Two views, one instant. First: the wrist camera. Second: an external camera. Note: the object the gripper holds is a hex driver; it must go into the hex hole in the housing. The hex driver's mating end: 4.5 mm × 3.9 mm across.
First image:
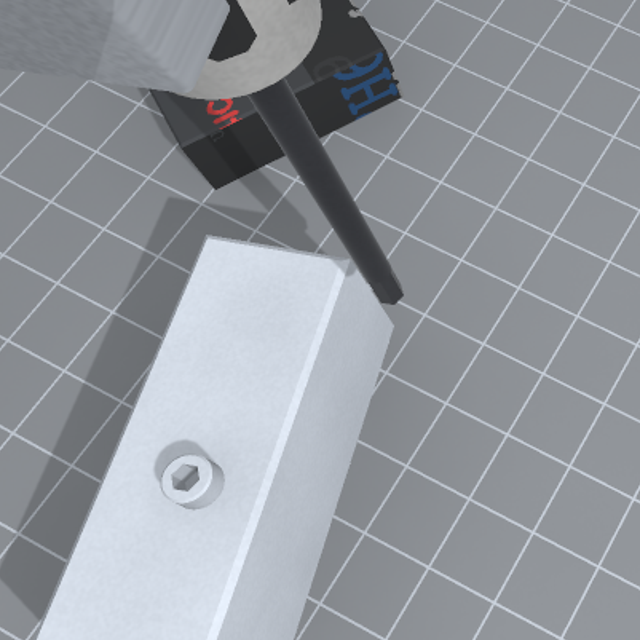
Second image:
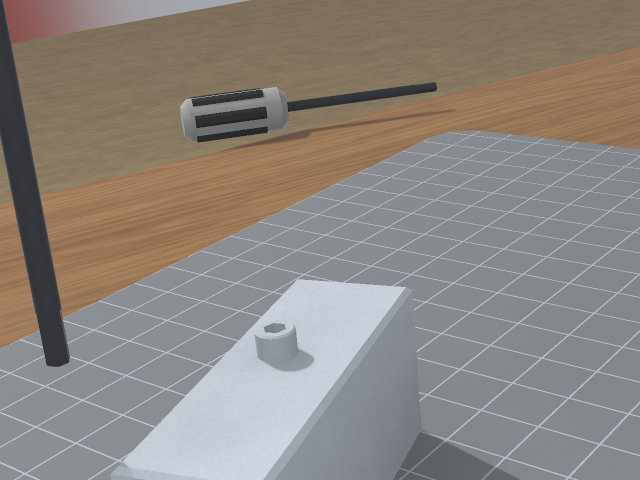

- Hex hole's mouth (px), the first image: (185,477)
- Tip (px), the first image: (391,294)
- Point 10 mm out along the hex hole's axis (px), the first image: (157,463)
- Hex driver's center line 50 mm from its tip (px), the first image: (298,139)
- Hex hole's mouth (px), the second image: (274,328)
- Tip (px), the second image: (58,362)
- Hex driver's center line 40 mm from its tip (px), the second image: (15,141)
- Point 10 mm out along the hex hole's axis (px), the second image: (269,280)
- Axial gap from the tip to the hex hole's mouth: 7.4 mm
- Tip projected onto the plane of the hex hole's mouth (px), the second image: (65,399)
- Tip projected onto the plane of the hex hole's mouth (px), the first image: (401,310)
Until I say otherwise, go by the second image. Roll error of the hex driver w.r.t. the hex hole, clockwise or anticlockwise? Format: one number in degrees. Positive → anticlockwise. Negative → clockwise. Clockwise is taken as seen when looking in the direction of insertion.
0
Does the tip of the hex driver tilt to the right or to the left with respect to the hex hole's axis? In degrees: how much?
0 degrees
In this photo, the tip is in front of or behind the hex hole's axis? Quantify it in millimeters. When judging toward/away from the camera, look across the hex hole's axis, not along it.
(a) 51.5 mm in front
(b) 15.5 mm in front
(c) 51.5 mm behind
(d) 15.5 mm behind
b
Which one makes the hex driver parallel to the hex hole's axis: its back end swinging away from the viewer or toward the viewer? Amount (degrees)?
0 degrees
